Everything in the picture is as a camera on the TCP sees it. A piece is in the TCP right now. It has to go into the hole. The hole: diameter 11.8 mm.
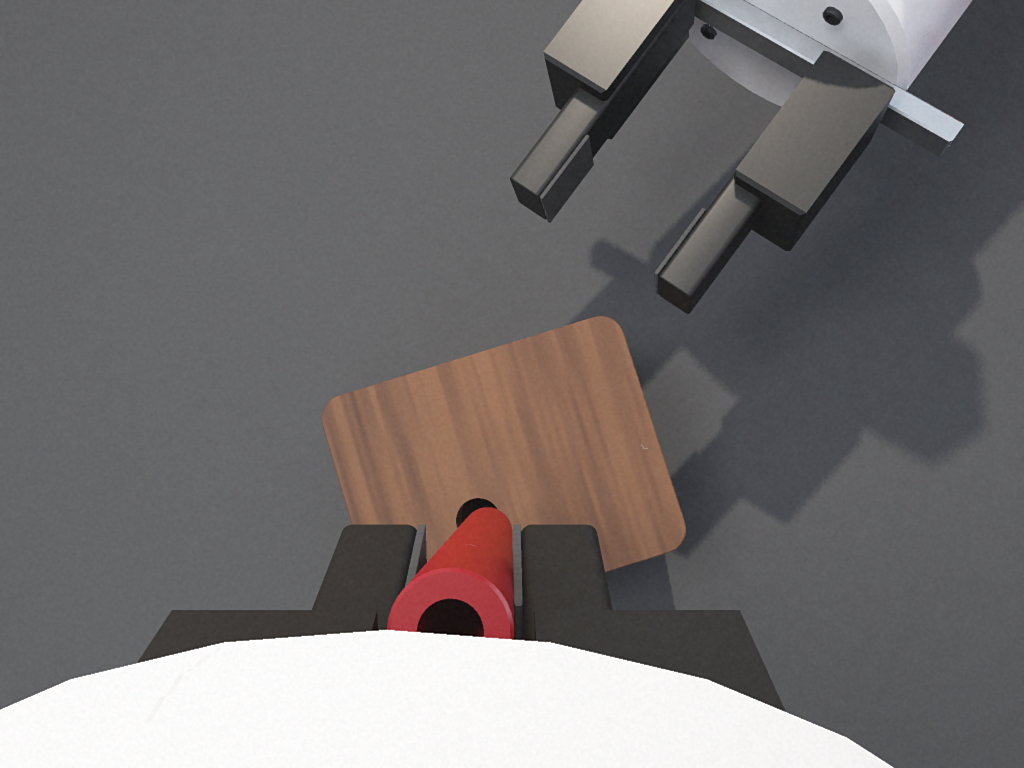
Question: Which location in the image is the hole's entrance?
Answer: (478, 520)
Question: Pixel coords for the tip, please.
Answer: (487, 532)
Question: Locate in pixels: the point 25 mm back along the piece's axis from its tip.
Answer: (484, 540)
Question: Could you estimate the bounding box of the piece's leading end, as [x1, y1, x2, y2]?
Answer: [462, 507, 512, 557]
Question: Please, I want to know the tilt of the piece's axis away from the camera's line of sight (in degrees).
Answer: 4
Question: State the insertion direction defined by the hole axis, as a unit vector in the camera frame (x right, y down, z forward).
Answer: [0.00, 0.08, 1.00]
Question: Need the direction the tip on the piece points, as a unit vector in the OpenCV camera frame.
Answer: [0.00, 0.09, 1.00]
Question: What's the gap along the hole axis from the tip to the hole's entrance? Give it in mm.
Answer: Unclear from nearly end-on: about 8 to 34 mm. A look from the side would settle it.
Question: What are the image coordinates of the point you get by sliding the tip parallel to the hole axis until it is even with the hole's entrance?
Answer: (490, 524)
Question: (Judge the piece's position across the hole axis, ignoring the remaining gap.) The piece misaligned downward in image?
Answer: Yes
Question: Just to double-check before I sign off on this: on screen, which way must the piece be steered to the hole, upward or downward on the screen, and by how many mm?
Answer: Upward, 1.0 mm
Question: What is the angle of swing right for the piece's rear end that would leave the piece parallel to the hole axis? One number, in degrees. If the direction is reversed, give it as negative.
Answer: 0
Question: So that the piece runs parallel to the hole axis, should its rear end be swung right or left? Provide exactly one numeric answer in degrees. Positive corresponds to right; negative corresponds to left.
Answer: 0
